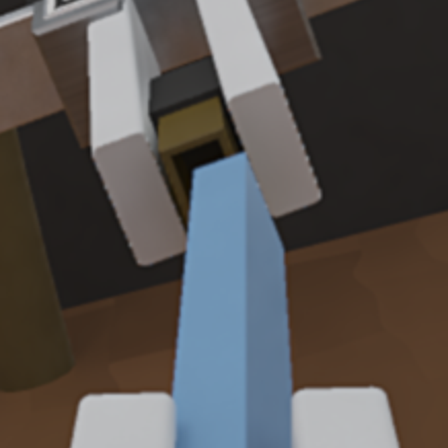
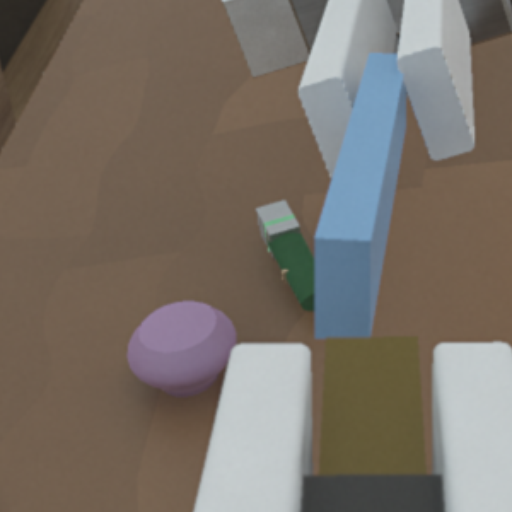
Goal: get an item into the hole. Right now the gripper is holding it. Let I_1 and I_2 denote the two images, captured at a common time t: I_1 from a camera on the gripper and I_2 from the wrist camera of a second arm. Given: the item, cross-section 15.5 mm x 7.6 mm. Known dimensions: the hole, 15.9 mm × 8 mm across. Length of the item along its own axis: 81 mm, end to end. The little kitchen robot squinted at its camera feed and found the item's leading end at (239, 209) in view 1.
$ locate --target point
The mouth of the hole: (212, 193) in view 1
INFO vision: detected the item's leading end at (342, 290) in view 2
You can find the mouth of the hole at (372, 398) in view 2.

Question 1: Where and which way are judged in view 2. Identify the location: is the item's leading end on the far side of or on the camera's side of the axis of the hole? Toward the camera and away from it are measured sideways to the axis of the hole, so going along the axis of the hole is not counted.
camera's side
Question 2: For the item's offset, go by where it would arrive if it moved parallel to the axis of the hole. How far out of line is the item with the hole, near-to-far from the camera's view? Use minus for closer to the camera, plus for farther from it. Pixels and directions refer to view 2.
-1.5 mm
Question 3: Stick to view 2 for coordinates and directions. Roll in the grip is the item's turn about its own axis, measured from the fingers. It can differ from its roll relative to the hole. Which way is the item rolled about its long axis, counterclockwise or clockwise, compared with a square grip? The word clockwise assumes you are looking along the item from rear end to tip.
counterclockwise
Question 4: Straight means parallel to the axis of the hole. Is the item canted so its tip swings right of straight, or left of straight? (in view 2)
Left
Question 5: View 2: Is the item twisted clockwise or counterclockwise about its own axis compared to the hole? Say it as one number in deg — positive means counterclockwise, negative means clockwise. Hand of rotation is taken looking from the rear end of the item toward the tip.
0.6
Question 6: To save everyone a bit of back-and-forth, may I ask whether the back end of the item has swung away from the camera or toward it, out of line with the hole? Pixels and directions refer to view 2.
Away
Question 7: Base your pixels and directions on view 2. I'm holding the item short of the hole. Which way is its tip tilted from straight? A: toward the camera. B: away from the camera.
A
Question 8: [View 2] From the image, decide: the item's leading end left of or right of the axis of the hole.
left
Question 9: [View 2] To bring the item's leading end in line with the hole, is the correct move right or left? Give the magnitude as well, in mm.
right, 4.0 mm
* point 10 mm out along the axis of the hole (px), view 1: (214, 210)
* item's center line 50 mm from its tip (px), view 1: (237, 383)
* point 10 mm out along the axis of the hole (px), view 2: (372, 346)
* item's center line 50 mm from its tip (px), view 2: (374, 149)
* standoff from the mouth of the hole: 20.3 mm
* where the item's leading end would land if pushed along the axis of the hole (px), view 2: (339, 387)
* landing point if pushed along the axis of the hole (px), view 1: (232, 174)
